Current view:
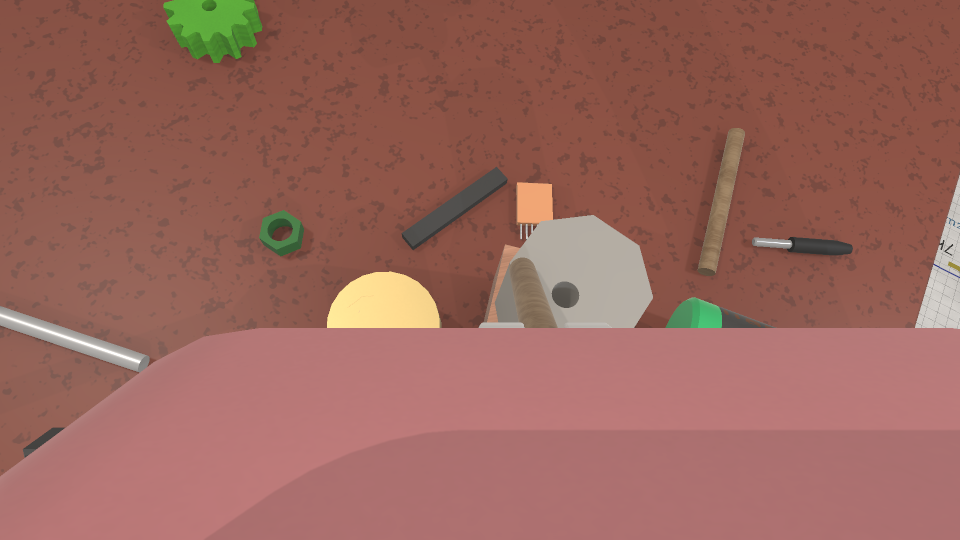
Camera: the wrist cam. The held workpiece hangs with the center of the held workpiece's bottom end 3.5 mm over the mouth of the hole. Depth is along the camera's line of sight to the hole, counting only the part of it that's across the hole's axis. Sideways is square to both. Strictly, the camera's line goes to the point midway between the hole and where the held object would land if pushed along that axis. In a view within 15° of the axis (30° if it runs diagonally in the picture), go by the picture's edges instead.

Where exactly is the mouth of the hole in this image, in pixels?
(565, 294)

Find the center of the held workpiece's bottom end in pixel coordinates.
(522, 270)

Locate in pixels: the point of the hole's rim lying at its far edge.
(571, 283)

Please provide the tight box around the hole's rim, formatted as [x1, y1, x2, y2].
[551, 281, 579, 307]

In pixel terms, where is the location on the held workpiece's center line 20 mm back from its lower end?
(527, 288)

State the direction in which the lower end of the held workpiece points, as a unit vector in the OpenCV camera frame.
[0.00, -0.24, 0.97]

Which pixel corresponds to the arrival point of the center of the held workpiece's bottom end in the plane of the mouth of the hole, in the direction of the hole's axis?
(520, 274)

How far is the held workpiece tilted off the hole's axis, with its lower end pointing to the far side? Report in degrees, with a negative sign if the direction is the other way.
32
